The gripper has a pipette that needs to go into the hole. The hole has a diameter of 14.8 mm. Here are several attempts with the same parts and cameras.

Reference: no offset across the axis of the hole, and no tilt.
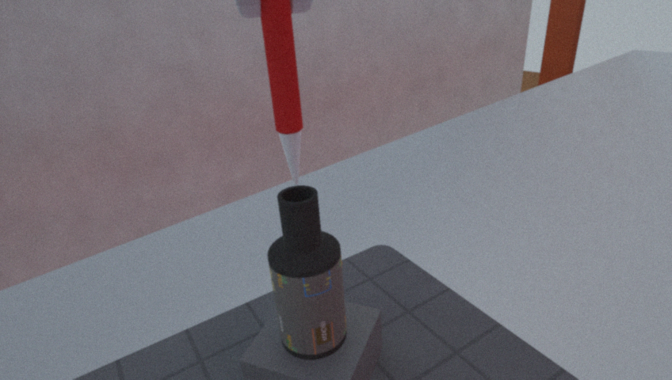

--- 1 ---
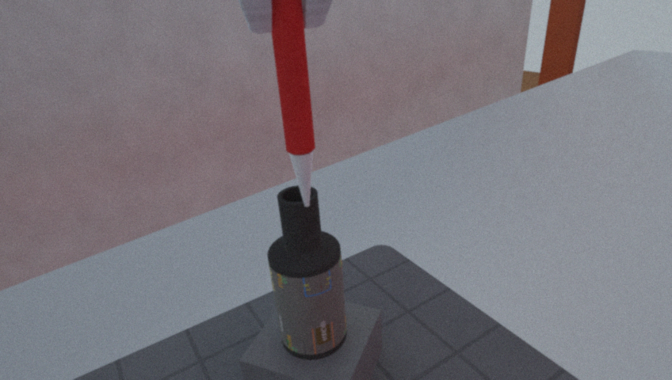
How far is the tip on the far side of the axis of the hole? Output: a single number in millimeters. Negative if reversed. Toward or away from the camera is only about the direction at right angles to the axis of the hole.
-14.3
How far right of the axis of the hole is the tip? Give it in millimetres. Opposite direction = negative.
3.7
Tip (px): (307, 205)
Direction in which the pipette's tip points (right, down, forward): [0.06, 0.89, 0.45]

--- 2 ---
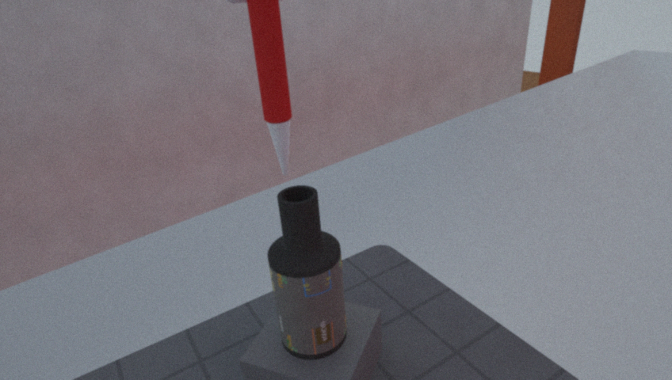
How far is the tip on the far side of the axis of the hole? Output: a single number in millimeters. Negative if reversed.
-1.0
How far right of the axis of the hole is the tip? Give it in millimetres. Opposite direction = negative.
-4.2
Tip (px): (285, 174)
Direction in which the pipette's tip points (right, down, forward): [0.06, 0.89, 0.45]

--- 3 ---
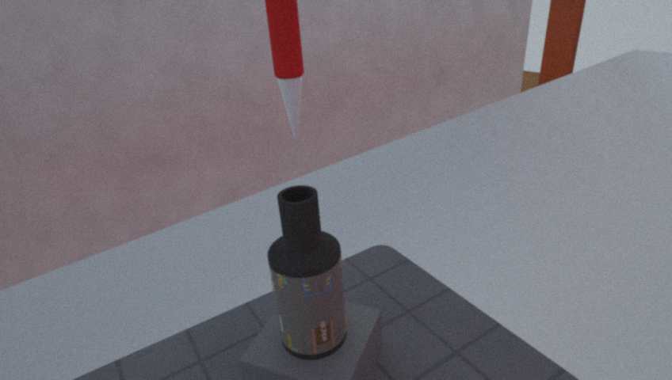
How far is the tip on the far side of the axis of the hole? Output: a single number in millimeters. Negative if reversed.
-3.4
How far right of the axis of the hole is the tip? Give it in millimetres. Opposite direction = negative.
2.5
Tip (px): (296, 136)
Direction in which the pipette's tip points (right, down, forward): [0.06, 0.89, 0.45]

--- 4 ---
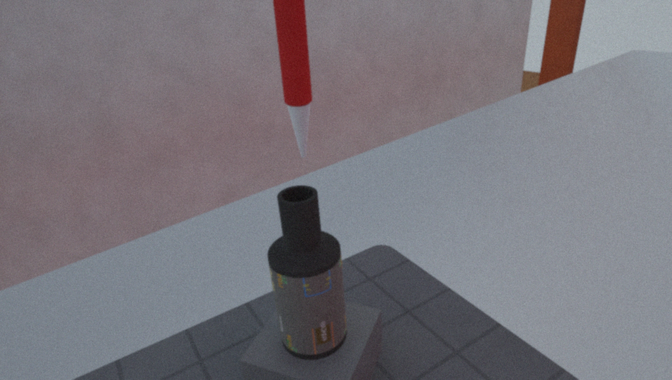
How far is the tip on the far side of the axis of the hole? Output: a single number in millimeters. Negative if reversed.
3.4
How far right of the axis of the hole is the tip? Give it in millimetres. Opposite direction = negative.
4.8
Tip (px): (303, 156)
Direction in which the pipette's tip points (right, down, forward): [0.05, 0.86, 0.51]

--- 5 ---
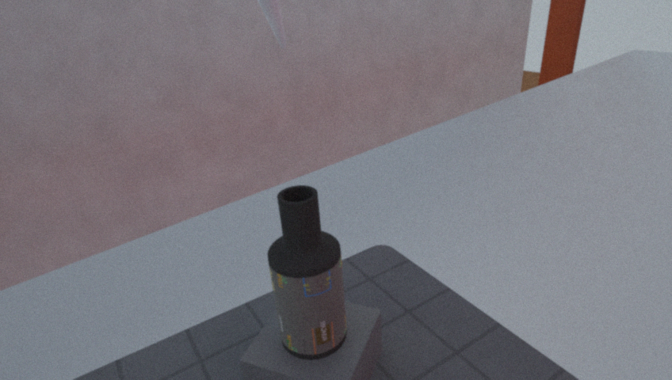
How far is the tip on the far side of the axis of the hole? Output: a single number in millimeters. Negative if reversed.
-9.9
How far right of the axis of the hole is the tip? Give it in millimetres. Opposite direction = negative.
1.6
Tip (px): (284, 47)
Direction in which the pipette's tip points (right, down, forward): [0.28, 0.87, 0.41]

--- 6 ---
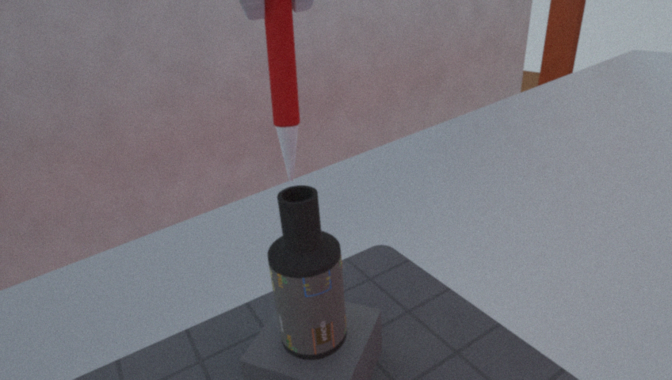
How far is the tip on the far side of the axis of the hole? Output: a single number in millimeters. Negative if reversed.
3.6
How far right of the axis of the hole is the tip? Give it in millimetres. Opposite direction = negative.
-2.0
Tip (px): (291, 180)
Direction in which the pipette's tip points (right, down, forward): [0.04, 0.95, 0.29]

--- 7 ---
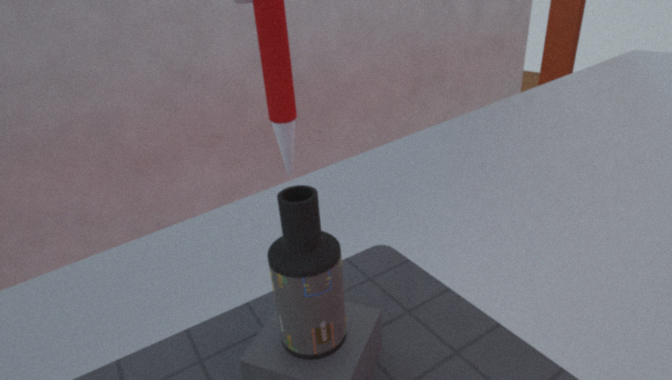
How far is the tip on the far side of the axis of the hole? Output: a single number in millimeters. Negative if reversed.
-0.3
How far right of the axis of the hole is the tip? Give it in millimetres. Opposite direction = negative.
-2.1
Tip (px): (290, 174)
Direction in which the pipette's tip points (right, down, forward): [0.07, 0.89, 0.45]
